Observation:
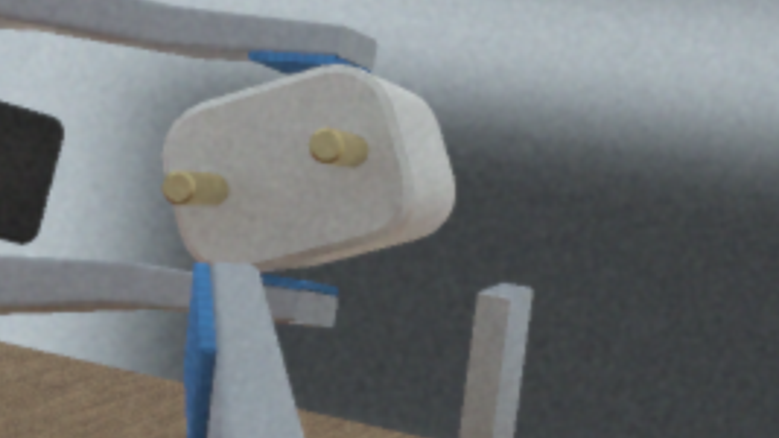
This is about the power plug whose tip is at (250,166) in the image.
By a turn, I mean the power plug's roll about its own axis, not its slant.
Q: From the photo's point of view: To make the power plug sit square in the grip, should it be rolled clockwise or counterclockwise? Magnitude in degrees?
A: clockwise, 24°
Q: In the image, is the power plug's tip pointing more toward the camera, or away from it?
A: toward
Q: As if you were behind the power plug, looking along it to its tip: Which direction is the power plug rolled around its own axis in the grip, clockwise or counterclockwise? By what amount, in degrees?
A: clockwise, 24°
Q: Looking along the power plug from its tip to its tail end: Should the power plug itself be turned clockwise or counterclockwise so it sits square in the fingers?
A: clockwise
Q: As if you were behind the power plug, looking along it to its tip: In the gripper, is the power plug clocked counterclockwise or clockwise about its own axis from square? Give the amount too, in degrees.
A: clockwise, 24°
